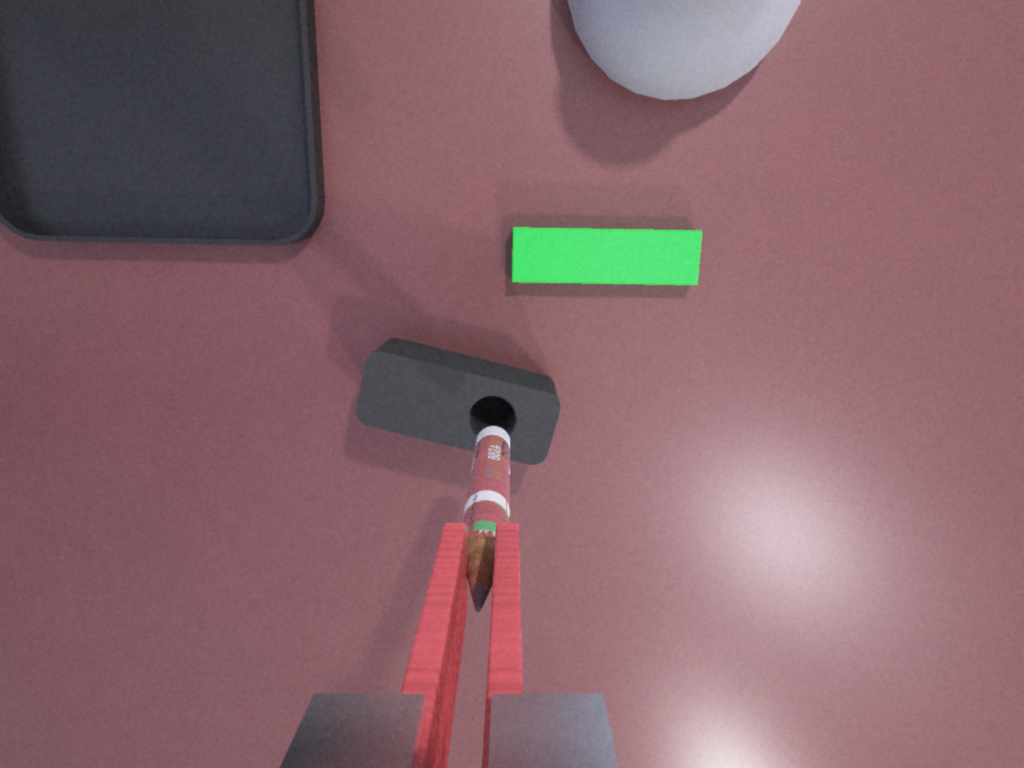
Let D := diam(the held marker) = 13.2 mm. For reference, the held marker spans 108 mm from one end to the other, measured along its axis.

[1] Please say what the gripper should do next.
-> It's lined up and straight, so slide it straight in.
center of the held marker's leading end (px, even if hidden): (493, 441)
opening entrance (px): (492, 418)
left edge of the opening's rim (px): (468, 416)
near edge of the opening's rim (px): (494, 396)
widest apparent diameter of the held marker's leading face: 28 px
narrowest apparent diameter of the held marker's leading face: 27 px
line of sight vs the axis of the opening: 18 degrees
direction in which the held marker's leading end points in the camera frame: [0.00, -0.25, 0.97]
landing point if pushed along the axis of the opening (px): (495, 418)
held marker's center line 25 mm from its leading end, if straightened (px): (491, 465)
